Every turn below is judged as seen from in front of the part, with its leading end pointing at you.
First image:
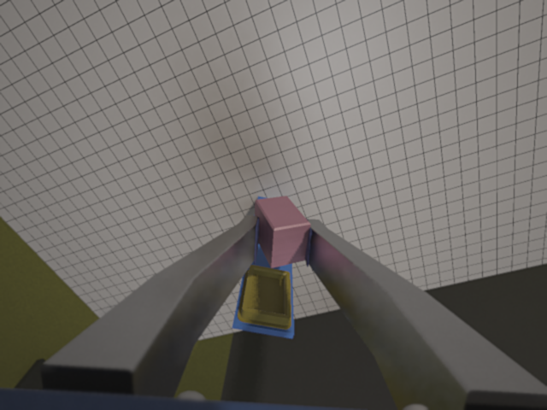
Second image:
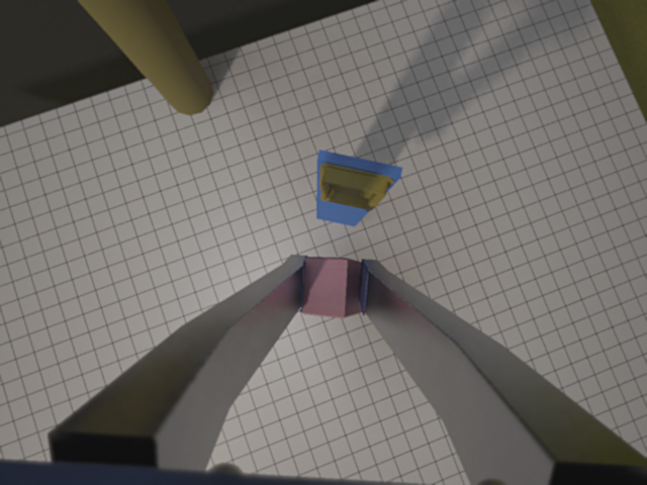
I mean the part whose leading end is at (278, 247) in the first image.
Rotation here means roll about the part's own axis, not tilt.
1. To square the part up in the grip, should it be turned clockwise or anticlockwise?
Anticlockwise
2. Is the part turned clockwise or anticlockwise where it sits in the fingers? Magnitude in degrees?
Clockwise, 22°
